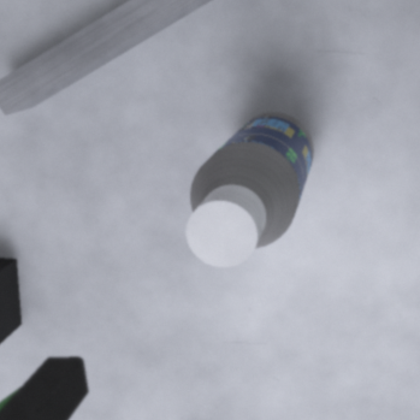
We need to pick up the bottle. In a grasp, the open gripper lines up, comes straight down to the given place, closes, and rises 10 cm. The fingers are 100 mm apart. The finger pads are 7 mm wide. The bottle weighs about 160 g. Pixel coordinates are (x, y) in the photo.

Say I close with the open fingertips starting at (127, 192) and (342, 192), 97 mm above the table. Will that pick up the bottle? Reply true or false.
true
